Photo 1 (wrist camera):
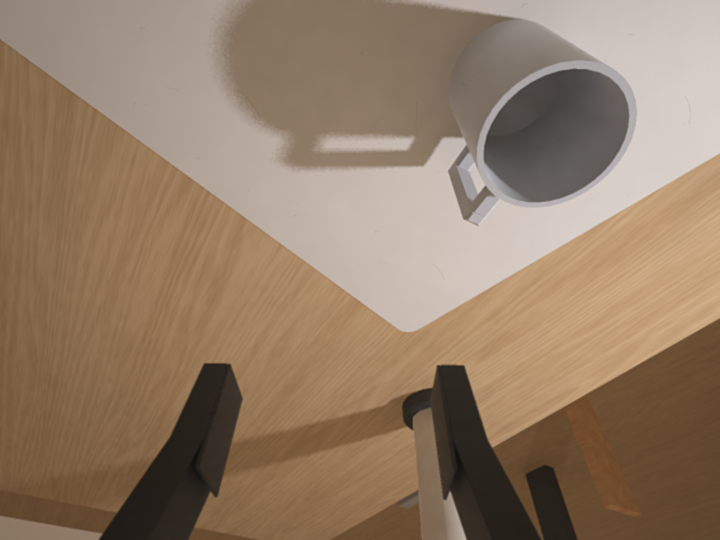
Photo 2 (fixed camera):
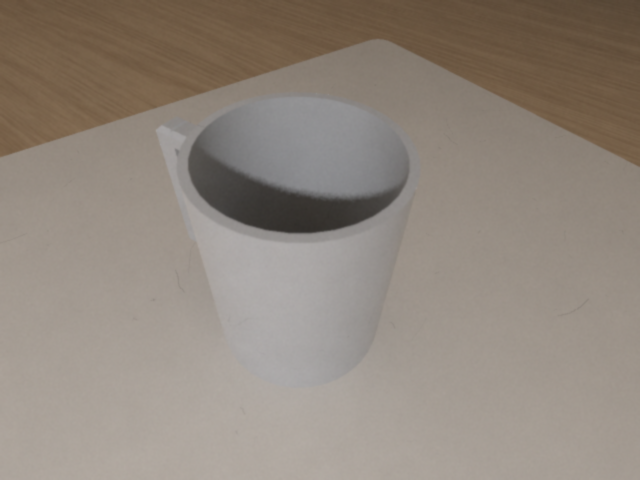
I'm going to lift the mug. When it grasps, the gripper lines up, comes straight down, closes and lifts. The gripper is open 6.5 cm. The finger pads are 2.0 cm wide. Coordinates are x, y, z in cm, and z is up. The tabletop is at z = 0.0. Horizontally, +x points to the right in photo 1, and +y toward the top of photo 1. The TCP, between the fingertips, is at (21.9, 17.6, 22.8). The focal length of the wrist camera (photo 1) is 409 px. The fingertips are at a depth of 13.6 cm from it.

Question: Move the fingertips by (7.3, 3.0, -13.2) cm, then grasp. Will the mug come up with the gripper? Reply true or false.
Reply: true

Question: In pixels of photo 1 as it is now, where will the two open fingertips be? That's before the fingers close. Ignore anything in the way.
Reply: (424, 135) and (548, 135)

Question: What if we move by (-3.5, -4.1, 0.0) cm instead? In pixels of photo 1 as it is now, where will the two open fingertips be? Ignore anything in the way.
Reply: (169, 440) and (332, 441)

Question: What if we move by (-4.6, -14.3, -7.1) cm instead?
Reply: (236, 411) and (329, 412)

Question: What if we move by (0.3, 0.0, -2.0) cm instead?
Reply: (257, 335) and (434, 336)

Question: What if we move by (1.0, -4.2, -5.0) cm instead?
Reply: (299, 343) and (431, 344)
